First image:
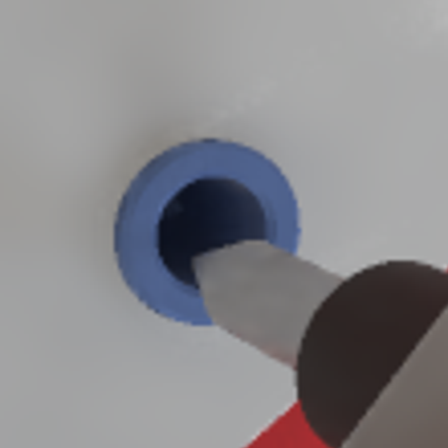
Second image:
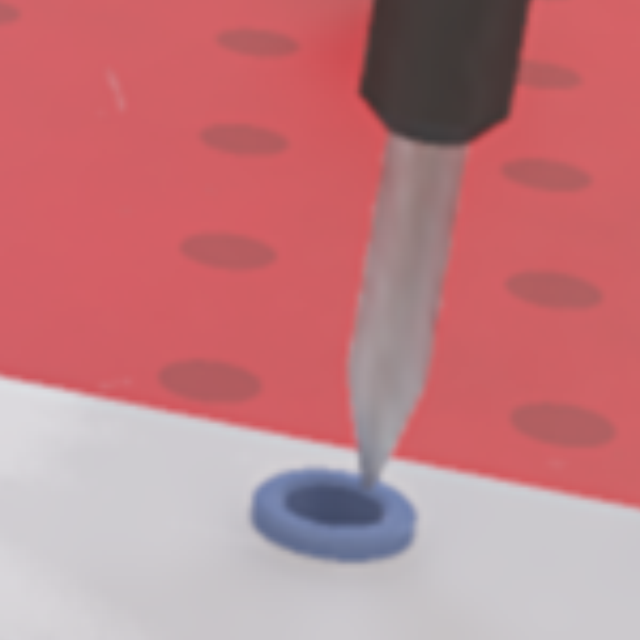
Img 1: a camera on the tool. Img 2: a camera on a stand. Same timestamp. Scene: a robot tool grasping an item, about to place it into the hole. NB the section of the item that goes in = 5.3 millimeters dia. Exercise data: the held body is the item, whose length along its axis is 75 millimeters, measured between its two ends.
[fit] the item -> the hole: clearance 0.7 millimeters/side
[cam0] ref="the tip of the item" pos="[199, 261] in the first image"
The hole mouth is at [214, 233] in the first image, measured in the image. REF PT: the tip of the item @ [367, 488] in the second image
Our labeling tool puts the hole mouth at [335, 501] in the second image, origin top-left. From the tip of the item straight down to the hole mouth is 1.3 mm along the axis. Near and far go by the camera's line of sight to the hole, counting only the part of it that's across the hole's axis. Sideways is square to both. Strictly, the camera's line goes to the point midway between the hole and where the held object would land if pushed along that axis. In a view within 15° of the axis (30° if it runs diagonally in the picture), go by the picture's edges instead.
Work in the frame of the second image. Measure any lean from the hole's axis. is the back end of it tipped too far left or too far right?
right

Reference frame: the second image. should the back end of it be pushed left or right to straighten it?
left

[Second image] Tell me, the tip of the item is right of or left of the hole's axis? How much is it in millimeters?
Right, 2 mm

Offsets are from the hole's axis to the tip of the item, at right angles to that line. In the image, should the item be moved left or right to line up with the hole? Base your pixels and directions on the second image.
Left

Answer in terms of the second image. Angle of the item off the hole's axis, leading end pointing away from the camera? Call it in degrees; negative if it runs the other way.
-4
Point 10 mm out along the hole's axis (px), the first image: [272, 251]
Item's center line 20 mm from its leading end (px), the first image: [335, 332]
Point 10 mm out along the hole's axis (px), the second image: [354, 365]
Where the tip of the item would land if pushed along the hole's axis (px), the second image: [364, 505]
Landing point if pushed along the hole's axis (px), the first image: [192, 259]

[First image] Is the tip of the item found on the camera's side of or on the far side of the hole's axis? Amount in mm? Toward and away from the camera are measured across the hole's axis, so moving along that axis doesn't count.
Camera's side, 1 mm

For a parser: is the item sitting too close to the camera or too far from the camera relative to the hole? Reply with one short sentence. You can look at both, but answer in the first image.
It is too close to the camera.
